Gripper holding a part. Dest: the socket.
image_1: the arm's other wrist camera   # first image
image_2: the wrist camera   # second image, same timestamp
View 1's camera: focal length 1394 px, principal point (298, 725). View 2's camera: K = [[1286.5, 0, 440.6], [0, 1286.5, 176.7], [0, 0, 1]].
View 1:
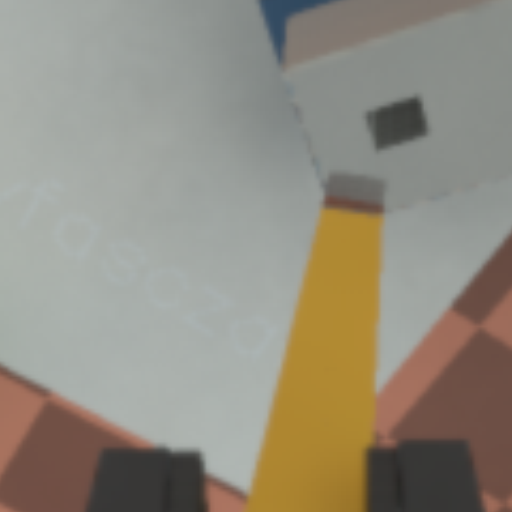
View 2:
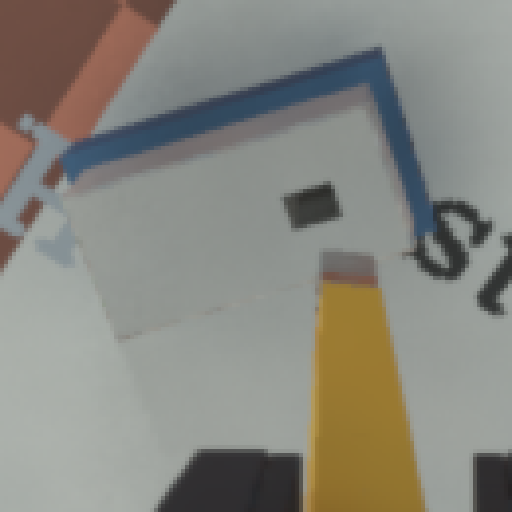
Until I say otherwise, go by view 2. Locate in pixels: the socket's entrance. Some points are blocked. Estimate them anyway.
(312, 206)
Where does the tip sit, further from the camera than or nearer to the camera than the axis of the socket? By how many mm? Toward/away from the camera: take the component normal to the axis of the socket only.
0.7 mm further
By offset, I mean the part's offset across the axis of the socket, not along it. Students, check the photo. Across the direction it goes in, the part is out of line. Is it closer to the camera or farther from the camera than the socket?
Farther
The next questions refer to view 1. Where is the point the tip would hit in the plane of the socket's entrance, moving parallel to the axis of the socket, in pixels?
(358, 110)
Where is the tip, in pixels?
(356, 184)
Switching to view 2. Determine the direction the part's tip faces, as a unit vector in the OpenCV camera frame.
[-0.09, -0.32, 0.94]
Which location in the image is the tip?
(344, 260)
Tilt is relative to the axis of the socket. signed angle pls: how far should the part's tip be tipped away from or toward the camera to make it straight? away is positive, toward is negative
+4°
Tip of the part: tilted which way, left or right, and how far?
3° to the left
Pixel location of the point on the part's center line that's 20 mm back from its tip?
(350, 357)
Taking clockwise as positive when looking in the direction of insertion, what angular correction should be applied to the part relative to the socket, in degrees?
-25°
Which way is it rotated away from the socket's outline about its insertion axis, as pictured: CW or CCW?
CW
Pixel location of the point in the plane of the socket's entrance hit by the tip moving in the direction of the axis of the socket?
(348, 218)
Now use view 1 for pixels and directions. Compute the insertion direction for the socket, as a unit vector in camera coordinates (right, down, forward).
[0.04, -0.75, 0.66]
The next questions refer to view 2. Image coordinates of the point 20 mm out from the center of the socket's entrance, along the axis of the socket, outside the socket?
(300, 267)
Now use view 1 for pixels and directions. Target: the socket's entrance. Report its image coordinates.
(397, 123)
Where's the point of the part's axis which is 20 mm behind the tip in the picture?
(340, 290)
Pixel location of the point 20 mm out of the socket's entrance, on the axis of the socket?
(399, 231)
